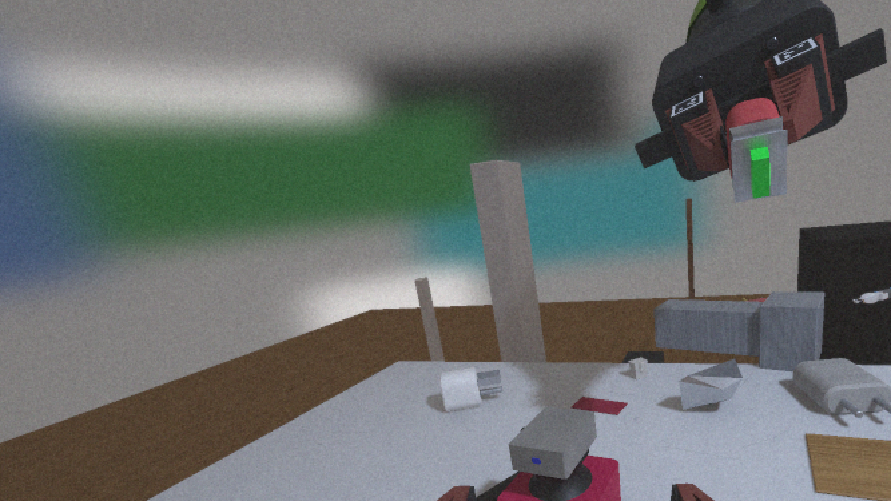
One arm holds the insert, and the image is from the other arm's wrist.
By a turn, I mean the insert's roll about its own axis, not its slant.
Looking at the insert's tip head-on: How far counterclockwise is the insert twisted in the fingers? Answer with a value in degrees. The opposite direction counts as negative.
-12
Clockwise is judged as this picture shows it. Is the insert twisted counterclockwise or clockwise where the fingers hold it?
clockwise
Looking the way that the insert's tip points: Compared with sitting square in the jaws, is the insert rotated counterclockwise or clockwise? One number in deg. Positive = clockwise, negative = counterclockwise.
-12
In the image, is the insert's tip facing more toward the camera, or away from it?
toward
